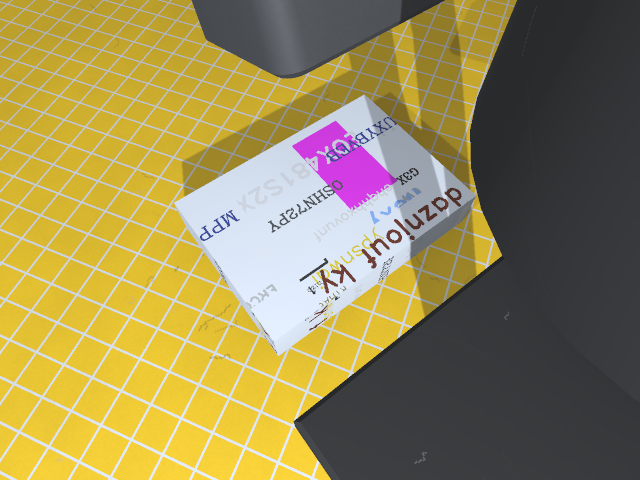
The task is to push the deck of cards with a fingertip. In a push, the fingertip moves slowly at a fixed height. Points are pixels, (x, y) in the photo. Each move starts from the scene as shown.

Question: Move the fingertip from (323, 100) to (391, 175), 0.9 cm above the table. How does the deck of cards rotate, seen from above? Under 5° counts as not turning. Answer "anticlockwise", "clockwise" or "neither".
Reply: clockwise

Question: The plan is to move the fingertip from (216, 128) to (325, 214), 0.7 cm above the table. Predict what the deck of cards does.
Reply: It slides along with almost no turn.

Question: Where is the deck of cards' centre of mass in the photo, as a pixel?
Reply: (325, 212)

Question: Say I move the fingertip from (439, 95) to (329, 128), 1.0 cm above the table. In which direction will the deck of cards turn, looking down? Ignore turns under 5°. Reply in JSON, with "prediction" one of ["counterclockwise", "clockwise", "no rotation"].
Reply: {"prediction": "counterclockwise"}

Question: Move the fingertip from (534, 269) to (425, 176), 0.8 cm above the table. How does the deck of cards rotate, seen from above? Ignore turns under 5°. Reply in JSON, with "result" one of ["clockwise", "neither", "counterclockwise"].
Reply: {"result": "counterclockwise"}

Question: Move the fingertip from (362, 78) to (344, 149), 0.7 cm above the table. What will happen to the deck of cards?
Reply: It slides, and turns clockwise by about 15° (seen from above).

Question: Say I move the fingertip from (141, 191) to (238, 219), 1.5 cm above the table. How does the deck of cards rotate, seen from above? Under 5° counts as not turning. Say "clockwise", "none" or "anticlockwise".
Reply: anticlockwise

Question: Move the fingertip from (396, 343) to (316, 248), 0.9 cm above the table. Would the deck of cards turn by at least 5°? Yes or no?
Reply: Yes

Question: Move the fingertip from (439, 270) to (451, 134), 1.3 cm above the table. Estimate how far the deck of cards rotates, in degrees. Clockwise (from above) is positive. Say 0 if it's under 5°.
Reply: -28

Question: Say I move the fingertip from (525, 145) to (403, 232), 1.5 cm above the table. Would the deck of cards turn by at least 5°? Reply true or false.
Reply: true
